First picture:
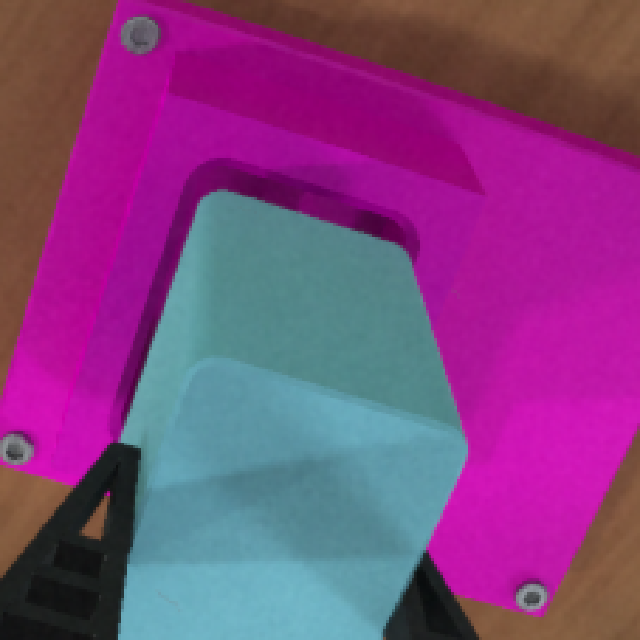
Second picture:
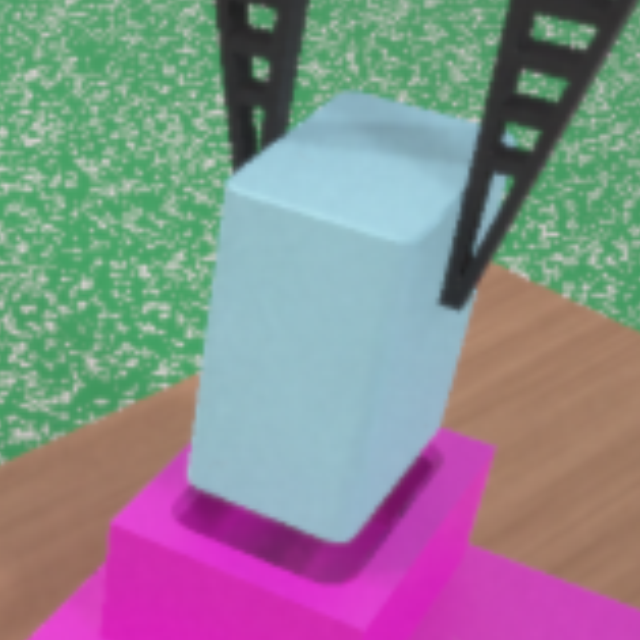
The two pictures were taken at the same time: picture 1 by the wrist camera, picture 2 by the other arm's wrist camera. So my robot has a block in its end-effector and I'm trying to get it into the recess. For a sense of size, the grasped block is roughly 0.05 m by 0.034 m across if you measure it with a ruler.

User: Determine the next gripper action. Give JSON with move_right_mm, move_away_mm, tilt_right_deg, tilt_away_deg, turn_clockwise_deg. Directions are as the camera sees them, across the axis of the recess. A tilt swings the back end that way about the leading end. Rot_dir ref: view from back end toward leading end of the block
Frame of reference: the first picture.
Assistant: {"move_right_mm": 0.0, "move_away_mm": -0.1, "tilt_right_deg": 0, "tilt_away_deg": 0, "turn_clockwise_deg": 0}
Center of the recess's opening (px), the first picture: (259, 338)
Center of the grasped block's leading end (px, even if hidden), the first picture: (260, 359)
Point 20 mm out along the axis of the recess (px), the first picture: (261, 391)
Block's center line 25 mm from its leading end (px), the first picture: (262, 432)
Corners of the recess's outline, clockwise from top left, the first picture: (205, 162), (415, 230), (308, 496), (113, 439)
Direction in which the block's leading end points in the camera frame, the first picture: [0.03, -0.42, 0.90]
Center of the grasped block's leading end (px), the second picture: (316, 451)
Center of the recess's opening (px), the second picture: (310, 483)
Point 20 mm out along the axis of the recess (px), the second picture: (327, 399)
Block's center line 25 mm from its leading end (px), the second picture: (339, 341)
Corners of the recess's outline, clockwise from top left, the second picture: (287, 397), (440, 452), (338, 584), (172, 515)
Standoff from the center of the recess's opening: 8.0 mm
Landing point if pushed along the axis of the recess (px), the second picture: (310, 483)
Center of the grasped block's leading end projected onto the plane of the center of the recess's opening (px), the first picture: (259, 338)
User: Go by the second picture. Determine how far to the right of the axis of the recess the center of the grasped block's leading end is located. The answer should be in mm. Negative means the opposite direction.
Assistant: 0.0
